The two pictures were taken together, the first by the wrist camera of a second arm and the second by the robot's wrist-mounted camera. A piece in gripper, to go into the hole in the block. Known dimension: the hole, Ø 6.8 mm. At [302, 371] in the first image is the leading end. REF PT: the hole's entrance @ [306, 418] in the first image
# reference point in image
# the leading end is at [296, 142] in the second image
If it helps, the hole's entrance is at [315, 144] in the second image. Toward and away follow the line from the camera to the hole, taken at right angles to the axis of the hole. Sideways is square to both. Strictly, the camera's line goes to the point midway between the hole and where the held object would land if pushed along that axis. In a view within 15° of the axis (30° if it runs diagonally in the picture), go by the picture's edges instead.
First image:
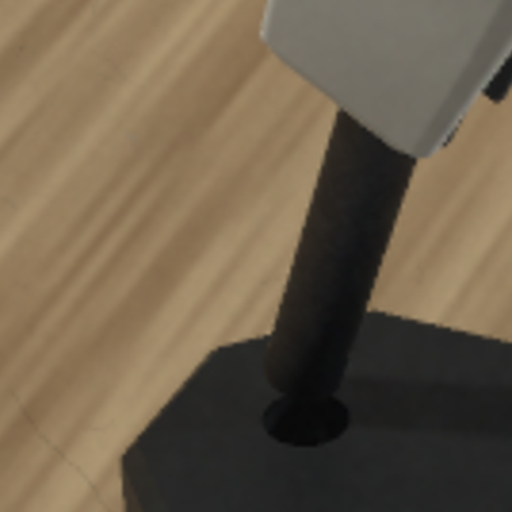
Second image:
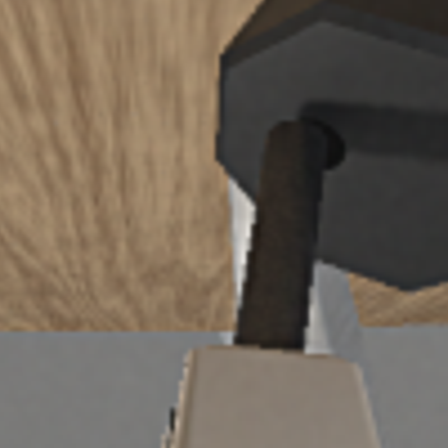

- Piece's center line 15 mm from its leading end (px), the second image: [281, 258]
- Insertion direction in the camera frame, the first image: [0.00, 0.87, 0.49]
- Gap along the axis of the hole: 2.7 mm
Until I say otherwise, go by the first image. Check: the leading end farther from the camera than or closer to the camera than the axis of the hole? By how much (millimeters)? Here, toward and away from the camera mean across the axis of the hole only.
2.4 mm farther
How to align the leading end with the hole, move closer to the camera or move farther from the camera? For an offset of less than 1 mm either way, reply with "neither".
Closer
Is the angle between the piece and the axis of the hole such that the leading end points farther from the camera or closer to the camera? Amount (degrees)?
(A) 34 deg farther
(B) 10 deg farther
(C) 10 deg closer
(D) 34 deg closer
B
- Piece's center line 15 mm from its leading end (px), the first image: [347, 228]
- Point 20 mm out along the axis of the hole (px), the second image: [236, 277]
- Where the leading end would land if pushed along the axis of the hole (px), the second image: [306, 126]
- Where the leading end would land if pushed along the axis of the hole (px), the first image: [303, 399]
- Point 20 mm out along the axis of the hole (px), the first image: [300, 191]
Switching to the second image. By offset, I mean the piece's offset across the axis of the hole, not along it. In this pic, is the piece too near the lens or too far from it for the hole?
Too near
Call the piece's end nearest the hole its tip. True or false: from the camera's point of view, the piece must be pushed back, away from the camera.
True
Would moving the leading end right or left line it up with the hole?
Right
